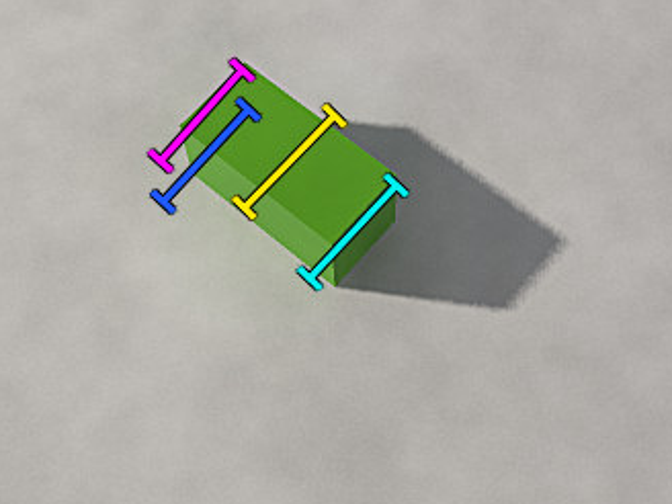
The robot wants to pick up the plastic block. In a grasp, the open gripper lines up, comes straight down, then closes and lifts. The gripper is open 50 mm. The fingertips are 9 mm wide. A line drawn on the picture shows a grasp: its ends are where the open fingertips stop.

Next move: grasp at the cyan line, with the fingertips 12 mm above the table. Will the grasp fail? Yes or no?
No
